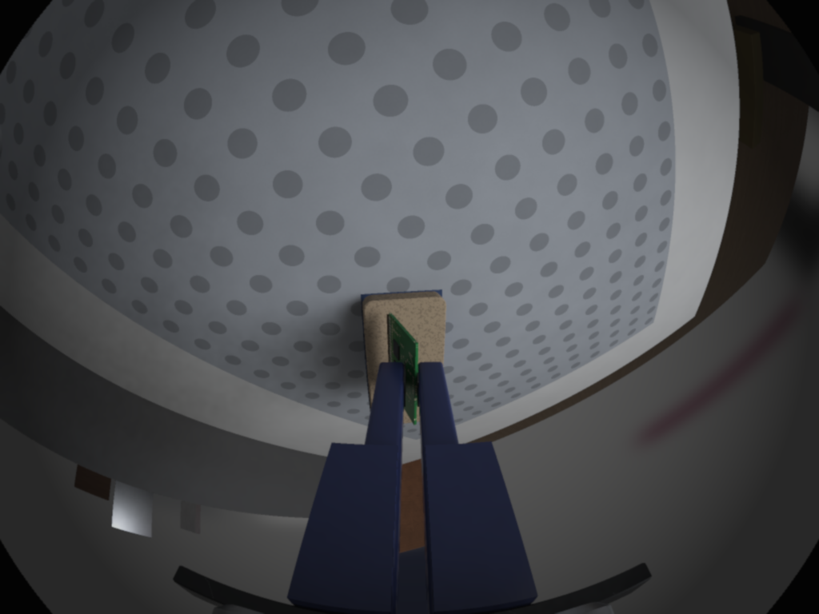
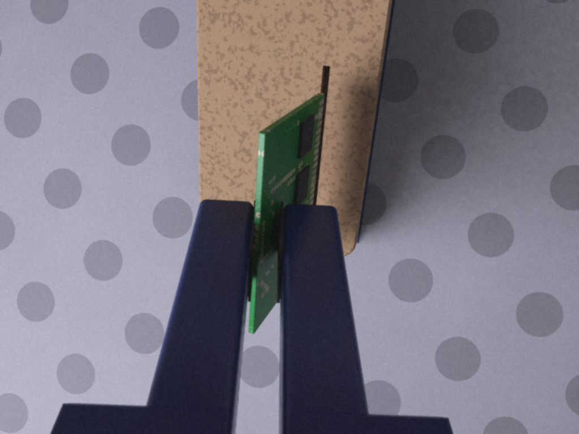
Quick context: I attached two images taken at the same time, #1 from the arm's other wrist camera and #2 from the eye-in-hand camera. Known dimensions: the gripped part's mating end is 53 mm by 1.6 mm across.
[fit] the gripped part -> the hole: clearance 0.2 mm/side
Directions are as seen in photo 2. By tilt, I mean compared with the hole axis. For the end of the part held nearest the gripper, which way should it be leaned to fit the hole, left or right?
right

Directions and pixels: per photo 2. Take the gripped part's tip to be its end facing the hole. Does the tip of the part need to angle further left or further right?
Further left

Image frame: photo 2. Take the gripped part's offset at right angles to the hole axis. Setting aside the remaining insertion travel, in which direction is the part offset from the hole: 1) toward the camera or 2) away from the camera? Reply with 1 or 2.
2

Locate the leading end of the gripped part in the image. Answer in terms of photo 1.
[390, 351]

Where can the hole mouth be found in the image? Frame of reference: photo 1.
[389, 352]

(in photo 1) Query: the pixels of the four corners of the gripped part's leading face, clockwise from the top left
[388, 313], [391, 313], [392, 384], [390, 385]

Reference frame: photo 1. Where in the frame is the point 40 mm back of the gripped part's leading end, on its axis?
[416, 388]

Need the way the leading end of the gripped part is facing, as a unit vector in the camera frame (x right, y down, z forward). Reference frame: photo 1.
[-0.37, -0.34, 0.86]

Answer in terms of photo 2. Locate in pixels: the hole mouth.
[317, 154]

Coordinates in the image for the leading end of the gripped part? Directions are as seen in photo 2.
[312, 182]

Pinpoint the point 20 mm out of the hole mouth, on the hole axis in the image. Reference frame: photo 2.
[308, 181]

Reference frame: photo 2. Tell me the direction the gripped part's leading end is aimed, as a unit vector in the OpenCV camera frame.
[0.36, -0.40, 0.84]

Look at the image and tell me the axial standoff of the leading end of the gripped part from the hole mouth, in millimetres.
9.2 mm

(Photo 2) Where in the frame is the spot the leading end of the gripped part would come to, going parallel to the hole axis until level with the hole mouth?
[316, 170]

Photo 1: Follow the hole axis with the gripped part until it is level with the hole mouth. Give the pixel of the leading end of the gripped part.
[389, 345]
